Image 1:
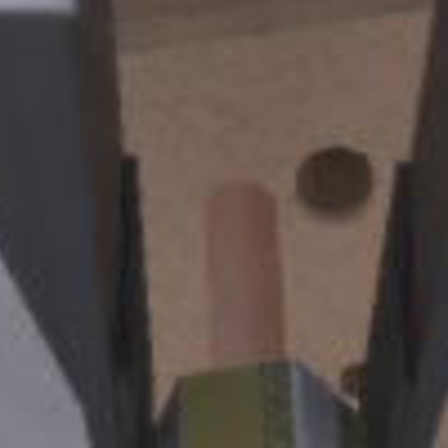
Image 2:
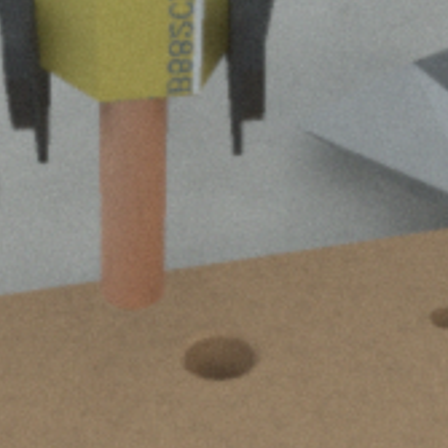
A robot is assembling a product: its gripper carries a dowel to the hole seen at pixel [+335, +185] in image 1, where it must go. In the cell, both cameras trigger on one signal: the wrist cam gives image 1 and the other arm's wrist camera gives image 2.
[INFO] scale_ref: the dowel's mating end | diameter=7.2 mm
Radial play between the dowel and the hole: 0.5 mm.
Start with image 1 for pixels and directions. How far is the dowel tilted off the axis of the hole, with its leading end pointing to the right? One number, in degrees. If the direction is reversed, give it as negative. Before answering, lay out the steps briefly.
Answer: Leading end at (240, 208)
30 mm back along its center line: (253, 434)
If it were straight, that would be at (235, 433)
The difference has a component of 17.9 px to the right
At about 11.16 px/mm, that's 17.9 / 11.16 = 1.6 mm
Its tail end leans asin(1.6 / 30) = 3° that way, so its leading end points to the left
Answer: -3

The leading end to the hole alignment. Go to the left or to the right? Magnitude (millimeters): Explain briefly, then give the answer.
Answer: Leading end at (240, 208), hole at (335, 185)
Gap along the axis ≈ 7.3 mm
Pushed straight in, it lands at (241, 160)
Its miss has a component of 93.6 px to the left
Scale that way ≈ 9.78 px/mm
Offset = 93.6 / 9.78 = 9.6 mm
Answer: right, 9.6 mm

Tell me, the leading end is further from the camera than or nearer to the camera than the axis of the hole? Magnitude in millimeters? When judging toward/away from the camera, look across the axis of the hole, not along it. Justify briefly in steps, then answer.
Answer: Image 1: leading end at (240, 208), hole at (335, 185)
Image 2: leading end at (132, 292), hole at (219, 353)
Let g be the gap along the axis, d the offset away from image 1's camera, and s the offset to the right in image 1
s ≈ -9.6 mm
In image 1 it looks 1.7 mm out along the axis: 0.62 g + 0.79 d + 0.04 s = 1.7
In image 2 it looks 7.3 mm out along the axis: 0.78 g - 0.62 d + 0.04 s = 7.3
Solving: g = 7.4 mm, d = -3.1 mm
Answer: nearer, 3.1 mm
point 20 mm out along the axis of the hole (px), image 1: (338, 322)
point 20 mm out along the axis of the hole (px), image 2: (216, 209)
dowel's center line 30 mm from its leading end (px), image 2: (133, 60)
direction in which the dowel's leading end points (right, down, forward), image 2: [-0.03, 0.83, 0.56]
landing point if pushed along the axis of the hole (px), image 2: (136, 342)
